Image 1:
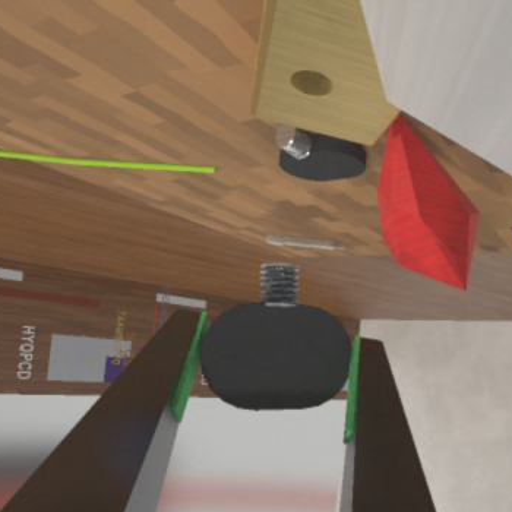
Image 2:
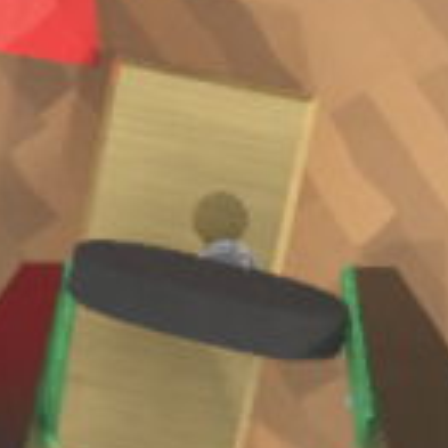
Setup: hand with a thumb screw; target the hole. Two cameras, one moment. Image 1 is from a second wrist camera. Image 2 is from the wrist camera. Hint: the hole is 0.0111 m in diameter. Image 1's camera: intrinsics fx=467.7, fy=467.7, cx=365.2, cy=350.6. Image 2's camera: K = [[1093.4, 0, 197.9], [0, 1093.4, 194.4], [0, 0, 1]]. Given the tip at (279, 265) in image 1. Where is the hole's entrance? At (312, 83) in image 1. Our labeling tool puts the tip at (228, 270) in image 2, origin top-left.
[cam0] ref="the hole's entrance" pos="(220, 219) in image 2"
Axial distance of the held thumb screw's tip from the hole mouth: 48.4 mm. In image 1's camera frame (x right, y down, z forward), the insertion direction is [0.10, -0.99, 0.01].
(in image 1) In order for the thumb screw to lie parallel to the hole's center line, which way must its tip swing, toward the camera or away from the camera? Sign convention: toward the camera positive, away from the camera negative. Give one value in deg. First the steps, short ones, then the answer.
If it were straight, the thumb screw would be seen about 80° from end-on
It's seen about 81° from end-on
Its tail end leans 81 - 80 = 1° away from the camera, so its tip points toward the camera
So: -1
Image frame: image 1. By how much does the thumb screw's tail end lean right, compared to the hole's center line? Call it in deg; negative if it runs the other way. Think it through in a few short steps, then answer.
Tip at (279, 265)
30 mm back along its center line: (278, 384)
If it were straight, that would be at (267, 384)
The difference has a component of 10.8 px right
At about 4.03 px/mm, that's 10.8 / 4.03 = 2.7 mm
Its tail end leans asin(2.7 / 30) = 5° that way, so its tip points left
So: 5
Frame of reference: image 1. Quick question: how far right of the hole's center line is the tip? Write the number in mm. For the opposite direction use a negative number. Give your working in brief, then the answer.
Tip at (279, 265), hole at (312, 83)
Gap along the axis ≈ 48.4 mm
Pushed straight in, it lands at (299, 76)
Its miss has a component of 13.4 px left
Scale that way ≈ 3.99 px/mm
Offset = 13.4 / 3.99 = 3.4 mm
So: -3.4
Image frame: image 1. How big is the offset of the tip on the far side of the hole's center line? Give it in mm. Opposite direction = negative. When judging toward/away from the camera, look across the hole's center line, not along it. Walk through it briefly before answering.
Tip at (279, 265), hole at (312, 83)
Gap along the axis ≈ 48.4 mm
Pushed straight in, it lands at (299, 76)
Its miss has a component of 4.2 px toward the camera
Scale that way ≈ 2.21 px/mm
Offset = 4.2 / 2.21 = 1.9 mm
So: -1.9
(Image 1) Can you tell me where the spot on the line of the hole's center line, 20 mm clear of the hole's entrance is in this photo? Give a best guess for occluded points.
(304, 159)
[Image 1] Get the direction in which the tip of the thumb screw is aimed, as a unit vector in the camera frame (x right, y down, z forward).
[0.01, -1.00, -0.01]
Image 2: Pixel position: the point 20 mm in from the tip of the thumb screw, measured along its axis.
(210, 293)
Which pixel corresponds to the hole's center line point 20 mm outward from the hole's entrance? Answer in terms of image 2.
(215, 232)
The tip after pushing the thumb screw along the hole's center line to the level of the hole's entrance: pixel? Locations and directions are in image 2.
(236, 230)
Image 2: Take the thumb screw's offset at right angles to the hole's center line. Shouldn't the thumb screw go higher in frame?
Yes
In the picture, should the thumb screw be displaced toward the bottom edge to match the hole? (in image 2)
No
